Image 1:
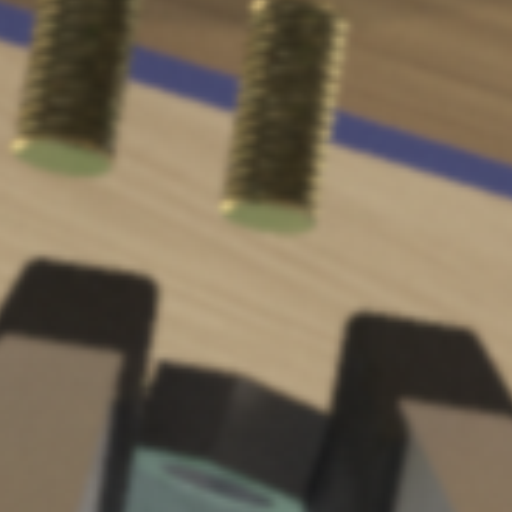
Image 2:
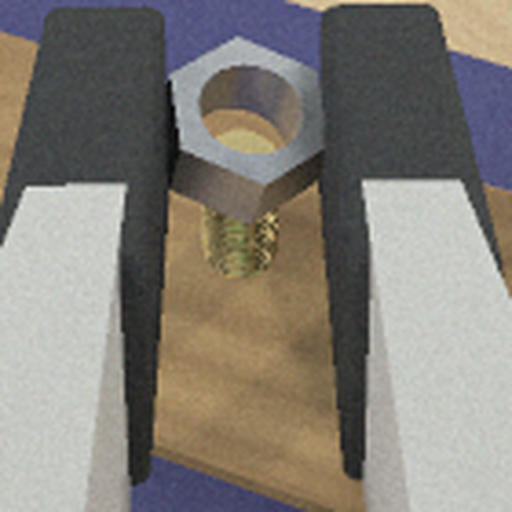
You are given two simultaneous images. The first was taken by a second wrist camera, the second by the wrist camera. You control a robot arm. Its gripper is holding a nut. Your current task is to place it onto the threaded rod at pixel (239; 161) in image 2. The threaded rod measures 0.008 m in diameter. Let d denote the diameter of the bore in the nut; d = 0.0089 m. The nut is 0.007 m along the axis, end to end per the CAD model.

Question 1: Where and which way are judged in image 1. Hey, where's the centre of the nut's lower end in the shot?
[248, 396]
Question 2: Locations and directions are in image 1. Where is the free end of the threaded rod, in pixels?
[267, 219]
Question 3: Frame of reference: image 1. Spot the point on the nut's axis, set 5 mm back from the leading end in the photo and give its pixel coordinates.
[225, 461]
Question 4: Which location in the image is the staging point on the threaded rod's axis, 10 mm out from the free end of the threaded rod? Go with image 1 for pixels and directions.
[248, 344]
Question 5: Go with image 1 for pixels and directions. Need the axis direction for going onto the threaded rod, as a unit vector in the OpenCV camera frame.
[0.15, -0.97, 0.19]
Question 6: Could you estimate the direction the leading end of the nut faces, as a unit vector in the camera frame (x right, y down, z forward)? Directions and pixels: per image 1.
[0.33, -0.92, 0.19]
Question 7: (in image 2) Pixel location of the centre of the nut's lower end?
[236, 151]
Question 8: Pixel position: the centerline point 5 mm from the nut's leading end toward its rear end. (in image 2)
[247, 120]
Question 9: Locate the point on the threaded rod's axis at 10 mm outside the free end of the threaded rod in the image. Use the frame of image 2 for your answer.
[238, 104]
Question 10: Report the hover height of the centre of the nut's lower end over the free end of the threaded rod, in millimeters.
15.9 mm
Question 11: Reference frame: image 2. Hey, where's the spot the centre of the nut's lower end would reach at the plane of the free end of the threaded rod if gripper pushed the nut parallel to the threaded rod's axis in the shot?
[238, 242]
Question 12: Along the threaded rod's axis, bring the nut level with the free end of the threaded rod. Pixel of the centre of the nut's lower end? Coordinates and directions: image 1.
[280, 185]
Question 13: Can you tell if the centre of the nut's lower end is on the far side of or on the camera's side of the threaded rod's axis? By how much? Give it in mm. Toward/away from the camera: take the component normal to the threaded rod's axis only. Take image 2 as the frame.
Camera's side, 9.0 mm
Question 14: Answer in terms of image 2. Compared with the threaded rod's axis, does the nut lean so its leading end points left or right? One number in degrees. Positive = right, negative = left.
-11
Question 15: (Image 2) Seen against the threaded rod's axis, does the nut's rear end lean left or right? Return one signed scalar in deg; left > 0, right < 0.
-11
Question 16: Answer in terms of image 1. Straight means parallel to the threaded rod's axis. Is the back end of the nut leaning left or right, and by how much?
Left, 11°
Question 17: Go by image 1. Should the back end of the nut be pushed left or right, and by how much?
Right, 11°
